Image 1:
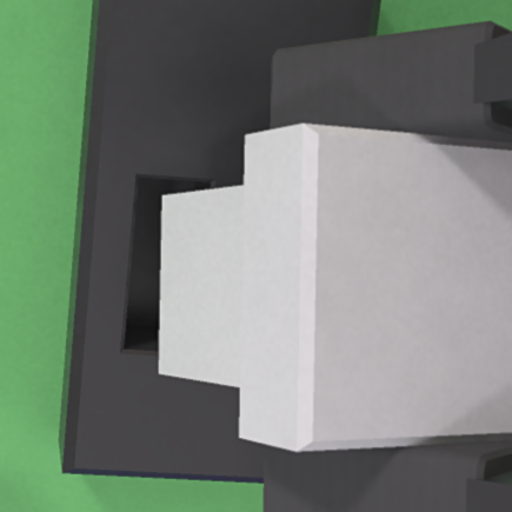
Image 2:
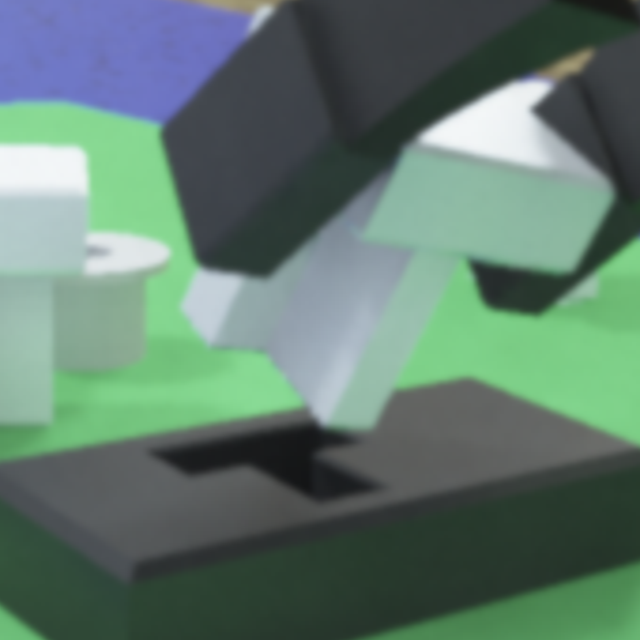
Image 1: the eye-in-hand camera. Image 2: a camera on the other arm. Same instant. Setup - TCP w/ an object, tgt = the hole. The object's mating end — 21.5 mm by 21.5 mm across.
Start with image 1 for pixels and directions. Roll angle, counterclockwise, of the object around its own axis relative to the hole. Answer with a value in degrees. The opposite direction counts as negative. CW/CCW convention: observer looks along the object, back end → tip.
0
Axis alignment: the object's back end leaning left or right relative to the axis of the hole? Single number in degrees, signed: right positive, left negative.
21
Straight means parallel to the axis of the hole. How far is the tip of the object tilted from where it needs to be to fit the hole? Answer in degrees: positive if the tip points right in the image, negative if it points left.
-21°
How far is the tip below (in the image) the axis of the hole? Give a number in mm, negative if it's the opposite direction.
0
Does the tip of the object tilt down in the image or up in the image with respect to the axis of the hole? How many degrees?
down, 12°
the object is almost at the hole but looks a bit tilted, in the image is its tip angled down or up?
its tip is angled down.
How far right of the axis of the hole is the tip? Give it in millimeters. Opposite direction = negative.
0
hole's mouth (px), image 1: (218, 271)
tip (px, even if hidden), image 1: (232, 286)
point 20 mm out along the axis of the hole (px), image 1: (248, 309)
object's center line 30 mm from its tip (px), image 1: (388, 289)
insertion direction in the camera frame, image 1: [-0.06, -0.23, 0.97]
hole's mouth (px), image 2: (292, 463)
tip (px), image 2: (297, 377)
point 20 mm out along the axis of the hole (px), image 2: (298, 292)
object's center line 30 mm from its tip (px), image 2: (413, 149)
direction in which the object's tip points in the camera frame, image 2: [-0.44, 0.84, 0.32]
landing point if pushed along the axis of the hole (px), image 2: (294, 462)
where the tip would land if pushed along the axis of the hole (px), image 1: (218, 268)
